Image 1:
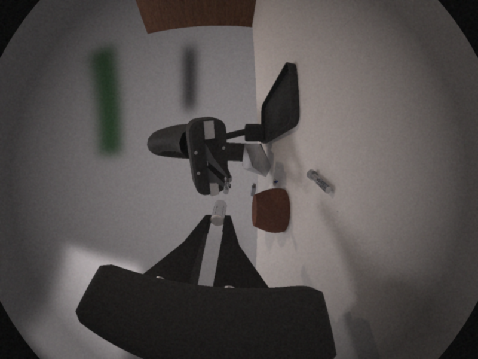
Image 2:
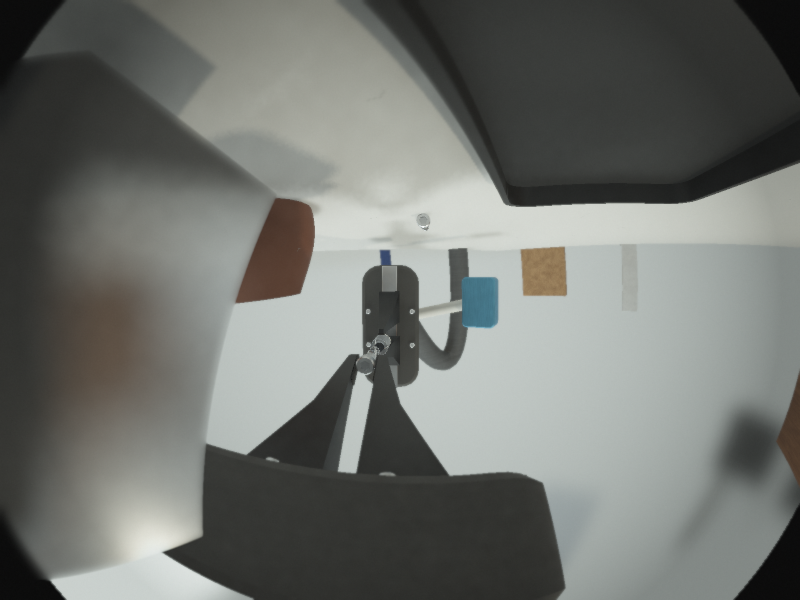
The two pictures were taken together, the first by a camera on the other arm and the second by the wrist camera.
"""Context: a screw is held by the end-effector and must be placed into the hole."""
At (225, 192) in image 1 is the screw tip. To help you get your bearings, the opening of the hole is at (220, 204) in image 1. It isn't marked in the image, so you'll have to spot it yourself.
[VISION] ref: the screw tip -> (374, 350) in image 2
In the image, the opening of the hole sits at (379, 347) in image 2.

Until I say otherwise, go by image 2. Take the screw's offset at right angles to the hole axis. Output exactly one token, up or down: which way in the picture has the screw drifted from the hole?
up

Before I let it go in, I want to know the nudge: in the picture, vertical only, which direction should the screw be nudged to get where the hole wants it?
Down

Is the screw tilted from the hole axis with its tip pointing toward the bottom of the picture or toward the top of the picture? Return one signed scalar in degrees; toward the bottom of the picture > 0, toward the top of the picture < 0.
0

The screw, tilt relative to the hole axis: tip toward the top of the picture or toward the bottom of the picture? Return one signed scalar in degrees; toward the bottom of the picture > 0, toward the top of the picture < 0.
0

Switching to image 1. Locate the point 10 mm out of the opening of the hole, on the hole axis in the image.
(221, 198)

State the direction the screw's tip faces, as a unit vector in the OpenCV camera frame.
[-0.04, 0.47, -0.88]

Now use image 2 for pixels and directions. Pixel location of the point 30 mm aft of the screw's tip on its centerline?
(366, 364)

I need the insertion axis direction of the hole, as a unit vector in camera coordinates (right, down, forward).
[0.05, -0.04, 1.00]

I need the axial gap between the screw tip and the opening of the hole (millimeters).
21.9 mm

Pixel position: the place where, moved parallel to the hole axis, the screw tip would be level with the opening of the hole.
(379, 343)

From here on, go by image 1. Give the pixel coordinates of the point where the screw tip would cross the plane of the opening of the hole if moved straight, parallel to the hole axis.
(223, 204)

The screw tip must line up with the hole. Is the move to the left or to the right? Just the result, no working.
Left
